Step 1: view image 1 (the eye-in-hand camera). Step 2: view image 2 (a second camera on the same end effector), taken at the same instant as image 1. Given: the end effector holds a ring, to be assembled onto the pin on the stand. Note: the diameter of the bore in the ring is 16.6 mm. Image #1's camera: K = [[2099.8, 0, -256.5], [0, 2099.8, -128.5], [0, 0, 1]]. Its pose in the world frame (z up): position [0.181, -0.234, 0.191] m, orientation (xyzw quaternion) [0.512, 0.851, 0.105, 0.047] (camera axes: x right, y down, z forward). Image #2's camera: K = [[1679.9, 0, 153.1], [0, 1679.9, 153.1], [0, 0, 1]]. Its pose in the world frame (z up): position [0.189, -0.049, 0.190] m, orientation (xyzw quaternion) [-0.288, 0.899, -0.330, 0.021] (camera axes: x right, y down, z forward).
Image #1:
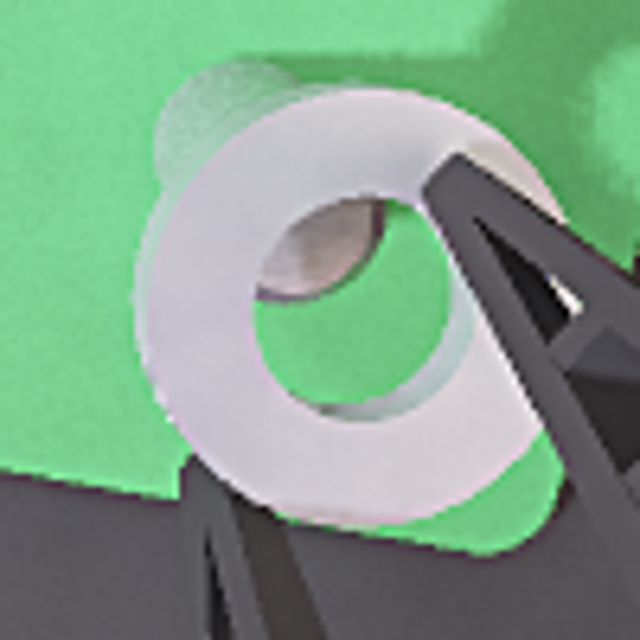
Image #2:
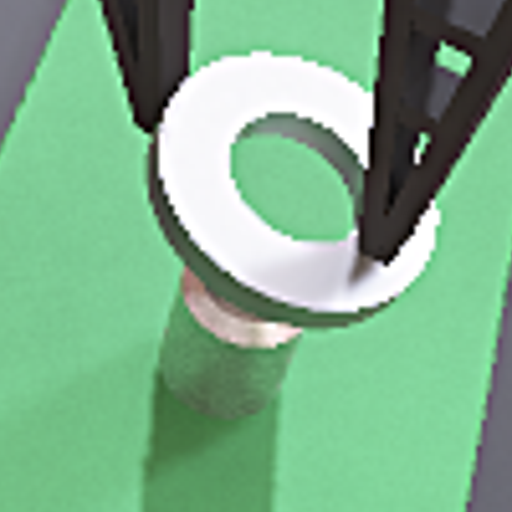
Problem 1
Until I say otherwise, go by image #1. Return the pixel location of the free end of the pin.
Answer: x=299, y=225
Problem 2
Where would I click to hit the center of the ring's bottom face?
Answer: x=343, y=294
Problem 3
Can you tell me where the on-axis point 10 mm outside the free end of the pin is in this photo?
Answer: x=336, y=276
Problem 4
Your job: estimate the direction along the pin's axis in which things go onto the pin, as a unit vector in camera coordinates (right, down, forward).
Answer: [-0.03, -0.23, 0.97]
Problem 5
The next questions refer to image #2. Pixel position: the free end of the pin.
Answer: x=251, y=278
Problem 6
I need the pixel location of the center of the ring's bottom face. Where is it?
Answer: x=284, y=198
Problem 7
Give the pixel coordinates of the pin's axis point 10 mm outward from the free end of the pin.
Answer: x=269, y=228
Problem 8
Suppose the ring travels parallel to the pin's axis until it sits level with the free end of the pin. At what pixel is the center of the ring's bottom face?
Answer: x=257, y=272
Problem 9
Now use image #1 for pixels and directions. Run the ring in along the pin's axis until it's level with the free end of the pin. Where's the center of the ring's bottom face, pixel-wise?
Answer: x=288, y=218
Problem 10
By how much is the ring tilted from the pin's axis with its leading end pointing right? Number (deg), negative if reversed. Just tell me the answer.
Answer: -2
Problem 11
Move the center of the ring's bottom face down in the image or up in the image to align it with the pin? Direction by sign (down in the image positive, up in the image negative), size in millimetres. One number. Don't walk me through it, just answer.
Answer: 1
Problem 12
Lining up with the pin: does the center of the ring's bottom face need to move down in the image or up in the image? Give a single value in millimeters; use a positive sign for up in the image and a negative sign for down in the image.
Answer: -1
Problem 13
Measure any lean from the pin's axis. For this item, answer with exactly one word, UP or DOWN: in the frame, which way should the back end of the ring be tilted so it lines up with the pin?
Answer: DOWN
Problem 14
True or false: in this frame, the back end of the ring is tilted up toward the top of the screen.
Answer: True
